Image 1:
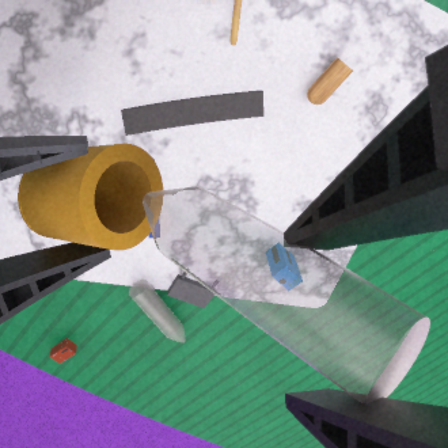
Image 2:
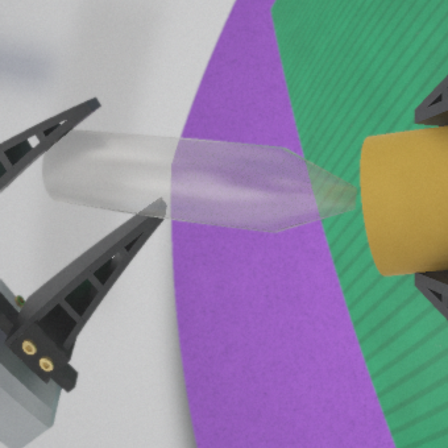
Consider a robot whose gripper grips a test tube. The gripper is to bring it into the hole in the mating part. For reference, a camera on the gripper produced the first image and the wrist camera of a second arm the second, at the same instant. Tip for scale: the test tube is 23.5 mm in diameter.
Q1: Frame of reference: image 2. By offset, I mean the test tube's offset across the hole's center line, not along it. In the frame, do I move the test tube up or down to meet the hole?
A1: down
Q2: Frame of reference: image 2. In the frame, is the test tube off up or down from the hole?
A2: up
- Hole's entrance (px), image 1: (124, 197)
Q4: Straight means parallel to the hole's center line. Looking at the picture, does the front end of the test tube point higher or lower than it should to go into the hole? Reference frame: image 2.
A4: lower
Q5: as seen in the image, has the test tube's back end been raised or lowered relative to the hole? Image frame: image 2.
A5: it's been raised.
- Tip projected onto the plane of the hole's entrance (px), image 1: (137, 199)
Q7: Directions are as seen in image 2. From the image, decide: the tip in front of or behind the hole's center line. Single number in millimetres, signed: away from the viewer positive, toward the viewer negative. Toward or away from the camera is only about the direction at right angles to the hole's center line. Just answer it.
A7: 5.1
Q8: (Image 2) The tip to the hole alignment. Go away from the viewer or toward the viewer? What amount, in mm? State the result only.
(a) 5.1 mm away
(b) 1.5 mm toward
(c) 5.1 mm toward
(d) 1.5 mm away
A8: c
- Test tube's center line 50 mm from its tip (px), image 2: (185, 179)
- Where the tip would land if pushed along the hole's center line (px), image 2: (380, 195)
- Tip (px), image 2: (355, 198)
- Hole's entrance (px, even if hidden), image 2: (378, 206)
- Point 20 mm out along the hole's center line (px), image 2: (305, 215)
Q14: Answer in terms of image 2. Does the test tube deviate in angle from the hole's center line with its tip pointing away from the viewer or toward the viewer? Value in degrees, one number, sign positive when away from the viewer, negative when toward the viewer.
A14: 12
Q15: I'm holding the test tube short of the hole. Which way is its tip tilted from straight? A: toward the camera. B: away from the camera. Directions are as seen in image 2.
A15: B
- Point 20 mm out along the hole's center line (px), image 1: (164, 199)
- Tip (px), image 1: (150, 200)
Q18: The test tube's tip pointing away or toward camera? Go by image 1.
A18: away
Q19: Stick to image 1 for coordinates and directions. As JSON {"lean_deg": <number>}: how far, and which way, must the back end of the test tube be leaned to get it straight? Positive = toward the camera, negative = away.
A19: {"lean_deg": -6}
